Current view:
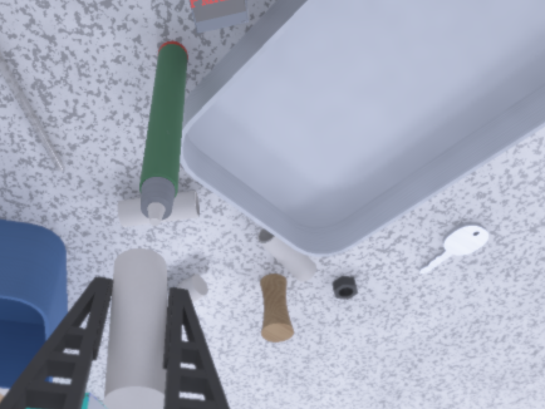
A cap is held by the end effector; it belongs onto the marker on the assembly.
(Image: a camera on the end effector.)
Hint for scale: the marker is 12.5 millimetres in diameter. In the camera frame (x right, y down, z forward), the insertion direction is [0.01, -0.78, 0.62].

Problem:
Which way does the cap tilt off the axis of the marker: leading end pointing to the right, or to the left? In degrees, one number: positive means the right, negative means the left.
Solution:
-4
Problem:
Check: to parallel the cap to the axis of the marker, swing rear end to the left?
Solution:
yes
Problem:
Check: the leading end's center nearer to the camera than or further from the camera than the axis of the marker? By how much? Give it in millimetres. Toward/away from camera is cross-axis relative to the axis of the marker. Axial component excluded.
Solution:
nearer, 7.0 mm
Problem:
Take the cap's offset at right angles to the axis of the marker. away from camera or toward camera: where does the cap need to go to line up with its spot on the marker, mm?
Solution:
away from camera, 7.0 mm
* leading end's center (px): (140, 265)
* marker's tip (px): (154, 222)
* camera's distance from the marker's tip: 19.1 cm
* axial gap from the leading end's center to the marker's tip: 27.1 mm
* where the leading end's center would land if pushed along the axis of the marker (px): (147, 206)
